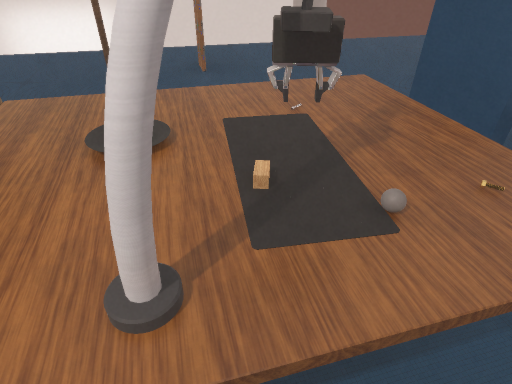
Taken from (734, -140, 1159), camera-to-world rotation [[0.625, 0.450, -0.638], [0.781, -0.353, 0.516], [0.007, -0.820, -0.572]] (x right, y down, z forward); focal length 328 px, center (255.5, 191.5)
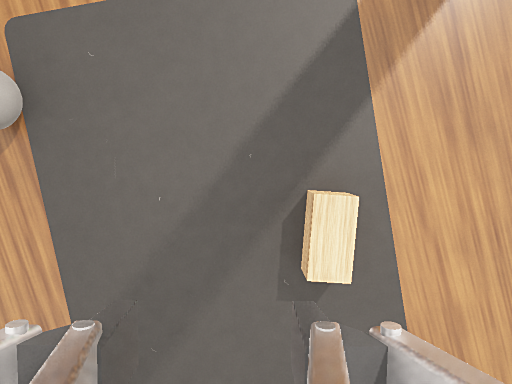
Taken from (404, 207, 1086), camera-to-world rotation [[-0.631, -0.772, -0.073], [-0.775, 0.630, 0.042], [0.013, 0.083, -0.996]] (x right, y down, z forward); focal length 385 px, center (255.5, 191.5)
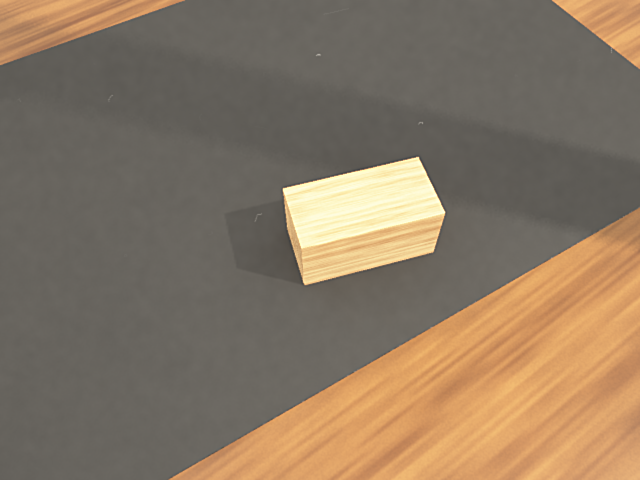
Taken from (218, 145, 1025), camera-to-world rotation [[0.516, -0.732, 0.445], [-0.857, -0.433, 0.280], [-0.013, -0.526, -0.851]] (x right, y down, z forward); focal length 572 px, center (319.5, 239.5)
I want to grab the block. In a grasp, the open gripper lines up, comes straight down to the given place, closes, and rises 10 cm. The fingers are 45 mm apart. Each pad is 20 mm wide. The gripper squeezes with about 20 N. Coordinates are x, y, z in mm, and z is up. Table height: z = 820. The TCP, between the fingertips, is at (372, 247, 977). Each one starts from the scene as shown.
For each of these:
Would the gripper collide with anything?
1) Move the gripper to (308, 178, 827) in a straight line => Yes.
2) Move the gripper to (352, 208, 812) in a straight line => Yes.
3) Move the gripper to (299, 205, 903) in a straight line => No.
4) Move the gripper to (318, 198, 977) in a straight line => No.
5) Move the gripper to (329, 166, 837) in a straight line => Yes.
